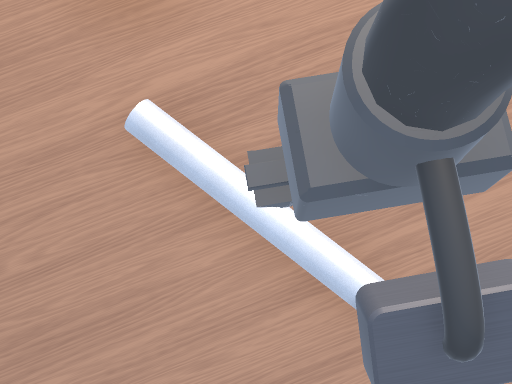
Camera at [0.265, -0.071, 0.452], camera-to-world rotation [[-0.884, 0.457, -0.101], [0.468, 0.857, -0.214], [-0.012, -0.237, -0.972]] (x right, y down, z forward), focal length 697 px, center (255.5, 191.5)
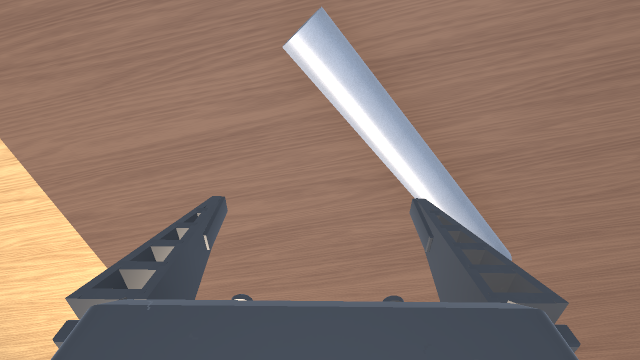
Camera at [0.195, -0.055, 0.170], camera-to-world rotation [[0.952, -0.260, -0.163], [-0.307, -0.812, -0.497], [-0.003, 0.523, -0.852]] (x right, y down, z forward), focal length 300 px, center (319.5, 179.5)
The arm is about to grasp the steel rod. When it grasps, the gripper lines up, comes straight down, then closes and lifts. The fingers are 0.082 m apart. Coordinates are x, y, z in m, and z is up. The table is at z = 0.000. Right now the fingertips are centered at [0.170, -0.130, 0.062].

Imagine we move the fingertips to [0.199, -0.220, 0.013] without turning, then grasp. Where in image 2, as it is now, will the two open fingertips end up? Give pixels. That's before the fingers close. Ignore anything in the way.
[338, 250] and [452, 251]

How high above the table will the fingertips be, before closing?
0.013 m

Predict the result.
A finger hits the steel rod on the way in.

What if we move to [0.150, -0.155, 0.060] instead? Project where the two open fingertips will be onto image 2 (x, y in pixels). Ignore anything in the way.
[214, 248] and [377, 249]

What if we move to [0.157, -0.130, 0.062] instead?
[201, 210] and [382, 212]

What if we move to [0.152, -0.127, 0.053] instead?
[194, 196] and [366, 198]

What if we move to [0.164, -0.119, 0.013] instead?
[230, 139] and [374, 141]
